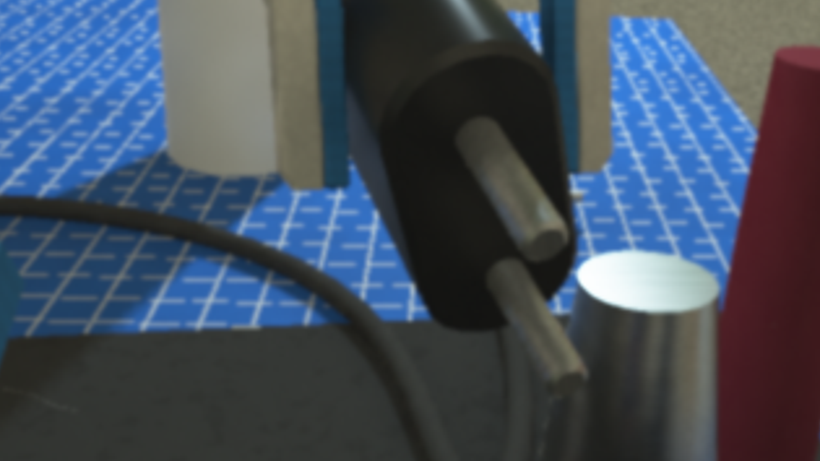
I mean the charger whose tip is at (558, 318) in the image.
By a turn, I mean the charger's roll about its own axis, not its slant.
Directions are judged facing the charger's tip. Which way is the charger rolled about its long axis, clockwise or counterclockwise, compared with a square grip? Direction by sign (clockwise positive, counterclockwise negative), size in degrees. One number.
-18.2

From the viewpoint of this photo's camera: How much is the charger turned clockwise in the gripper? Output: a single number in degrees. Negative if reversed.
-18.2
